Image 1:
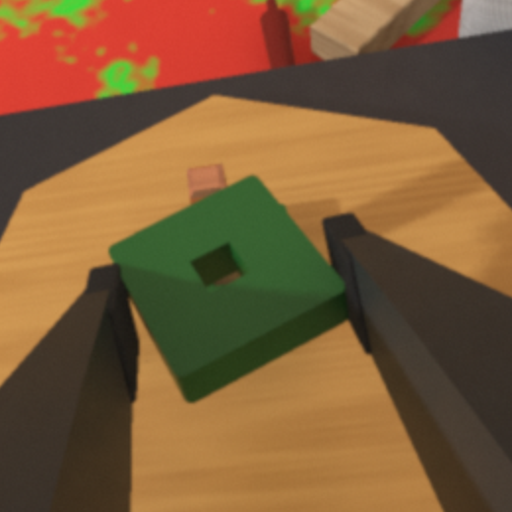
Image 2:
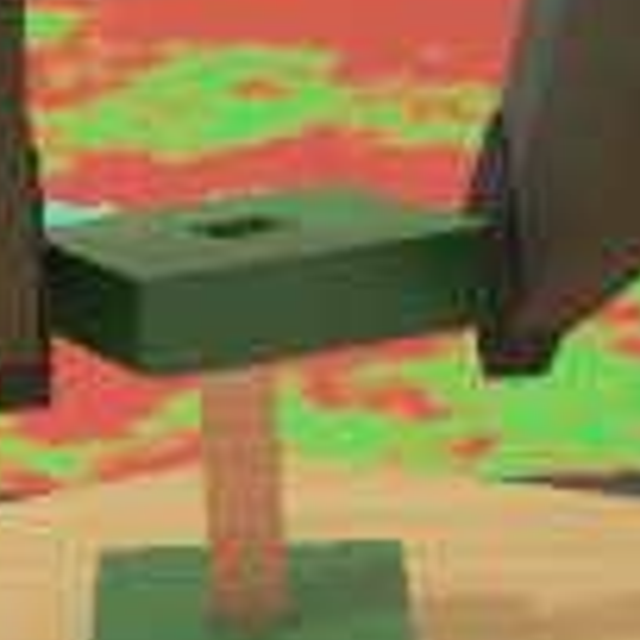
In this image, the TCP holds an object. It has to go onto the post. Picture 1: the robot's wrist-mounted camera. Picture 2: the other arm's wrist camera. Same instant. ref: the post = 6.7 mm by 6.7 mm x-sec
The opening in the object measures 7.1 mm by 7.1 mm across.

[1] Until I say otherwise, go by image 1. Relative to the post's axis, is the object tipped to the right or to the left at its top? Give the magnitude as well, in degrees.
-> left, 1°
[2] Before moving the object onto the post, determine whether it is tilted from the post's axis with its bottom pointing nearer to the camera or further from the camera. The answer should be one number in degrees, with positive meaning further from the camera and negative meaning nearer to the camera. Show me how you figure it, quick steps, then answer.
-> If it were straight, the object would be seen about 27° from end-on
It's seen about 37° from end-on
Its top leans 37 - 27 = 10° further from the camera, so its bottom points nearer to the camera
So: -10
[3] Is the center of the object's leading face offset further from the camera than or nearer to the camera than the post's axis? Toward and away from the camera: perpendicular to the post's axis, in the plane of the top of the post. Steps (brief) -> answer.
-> Image 1: bottom at (228, 296), post at (205, 178)
Image 2: bottom at (252, 324), post at (232, 249)
Let g be the gap along the axis, d the offset away from image 1's camera, and s the offset to the right in image 1
s ≈ -1.3 mm
In image 1 it looks -19.1 mm out along the axis: 0.57 g + 0.82 d + 0.01 s = -19.1
In image 2 it looks -5.9 mm out along the axis: 0.94 g + 0.34 d + 0.04 s = -5.9
Solving: g = 2.9 mm, d = -25.3 mm
So: nearer
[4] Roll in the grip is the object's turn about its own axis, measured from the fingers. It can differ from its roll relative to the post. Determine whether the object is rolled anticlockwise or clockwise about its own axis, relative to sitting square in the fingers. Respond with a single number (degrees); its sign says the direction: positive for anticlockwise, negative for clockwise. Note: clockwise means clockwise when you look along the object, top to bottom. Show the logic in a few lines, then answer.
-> Across its bottom, its midline runs from (150, 337) to (304, 256)
Square in the fingers, that would run from (143, 315) to (314, 276)
So it's rolled about 18° anticlockwise
So: 18
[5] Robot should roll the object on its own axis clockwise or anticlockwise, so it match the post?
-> clockwise
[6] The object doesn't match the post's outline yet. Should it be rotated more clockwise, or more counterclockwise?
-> It should be rotated more clockwise.
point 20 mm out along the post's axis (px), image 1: (188, 110)
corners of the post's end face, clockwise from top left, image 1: (191, 169), (216, 165), (219, 186), (193, 190)
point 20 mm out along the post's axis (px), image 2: (221, 23)
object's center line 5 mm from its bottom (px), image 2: (247, 261)
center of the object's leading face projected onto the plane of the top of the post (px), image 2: (254, 358)
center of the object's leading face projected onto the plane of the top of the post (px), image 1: (230, 304)
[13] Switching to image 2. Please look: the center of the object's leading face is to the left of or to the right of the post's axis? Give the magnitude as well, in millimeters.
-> right, 1.3 mm
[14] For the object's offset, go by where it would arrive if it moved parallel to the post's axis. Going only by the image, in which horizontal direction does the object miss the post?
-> Rightward
